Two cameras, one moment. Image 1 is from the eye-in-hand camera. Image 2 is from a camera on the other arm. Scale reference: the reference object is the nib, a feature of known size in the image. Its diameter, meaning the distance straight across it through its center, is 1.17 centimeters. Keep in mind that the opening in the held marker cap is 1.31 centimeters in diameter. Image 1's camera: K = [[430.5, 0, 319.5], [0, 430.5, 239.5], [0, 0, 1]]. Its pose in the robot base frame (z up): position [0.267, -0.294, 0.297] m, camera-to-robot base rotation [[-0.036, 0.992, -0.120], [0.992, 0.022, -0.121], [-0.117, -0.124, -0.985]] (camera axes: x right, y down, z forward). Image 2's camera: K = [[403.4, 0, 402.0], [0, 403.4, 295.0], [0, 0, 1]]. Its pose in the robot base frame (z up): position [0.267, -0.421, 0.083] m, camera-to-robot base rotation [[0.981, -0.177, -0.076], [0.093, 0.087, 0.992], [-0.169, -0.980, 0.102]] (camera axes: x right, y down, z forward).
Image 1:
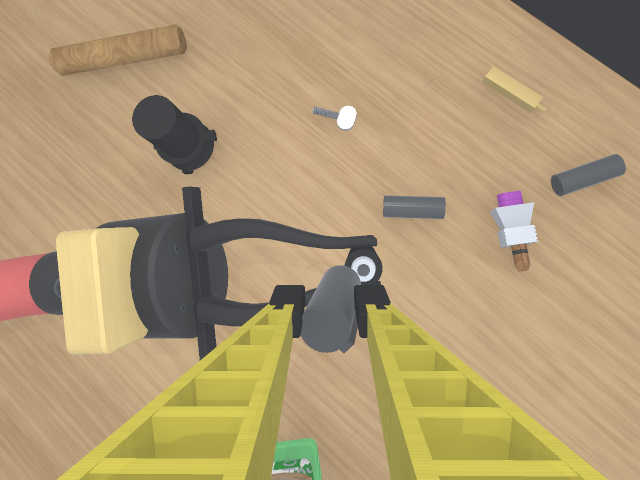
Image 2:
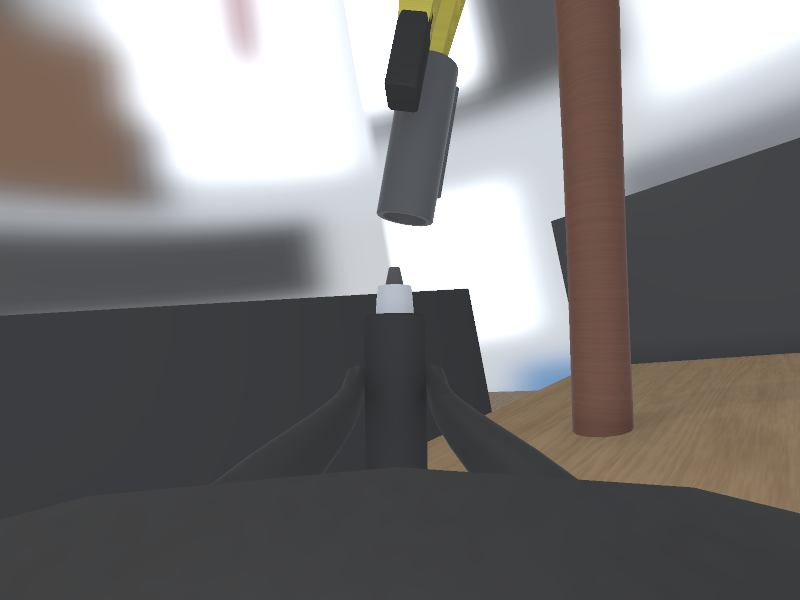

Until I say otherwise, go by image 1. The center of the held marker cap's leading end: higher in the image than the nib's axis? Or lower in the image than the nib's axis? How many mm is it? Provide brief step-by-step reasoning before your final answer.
Leading end at (341, 284), nib at (363, 271)
Gap along the axis ≈ 12.5 mm
Pushed straight on, it lands at (342, 280)
Its miss has a component of 8.9 px toward the bottom of the picture
Scale that way ≈ 2.24 px/mm
Offset = 8.9 / 2.24 = 4.0 mm
Answer: 4.0 mm lower
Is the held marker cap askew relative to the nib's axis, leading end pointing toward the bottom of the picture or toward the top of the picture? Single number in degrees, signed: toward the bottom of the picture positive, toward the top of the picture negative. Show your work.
Leading end at (341, 284)
30 mm back along its center line: (331, 311)
If it were straight, that would be at (337, 295)
The difference has a component of 15.9 px toward the bottom of the picture
At about 2.84 px/mm, that's 15.9 / 2.84 = 5.6 mm
Its back end leans asin(5.6 / 30) = 11° that way, so its leading end points toward the top of the picture
Answer: -11
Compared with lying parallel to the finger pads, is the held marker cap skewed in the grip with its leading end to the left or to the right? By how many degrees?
8 deg right
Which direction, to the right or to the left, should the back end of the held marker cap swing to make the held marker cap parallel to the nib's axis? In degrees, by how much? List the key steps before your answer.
Leading end at (341, 284)
30 mm back along its center line: (331, 311)
If it were straight, that would be at (337, 295)
The difference has a component of 6.4 px to the left
At about 2.86 px/mm, that's 6.4 / 2.86 = 2.2 mm
Its back end leans asin(2.2 / 30) = 4° that way, so its leading end points to the right
Answer: 4 deg right
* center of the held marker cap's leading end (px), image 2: (404, 219)
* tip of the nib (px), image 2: (394, 267)
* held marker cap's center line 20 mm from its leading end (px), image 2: (416, 151)
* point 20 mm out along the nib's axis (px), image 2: (393, 205)
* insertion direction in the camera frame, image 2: [0.01, 0.99, -0.12]
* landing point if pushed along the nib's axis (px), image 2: (405, 261)
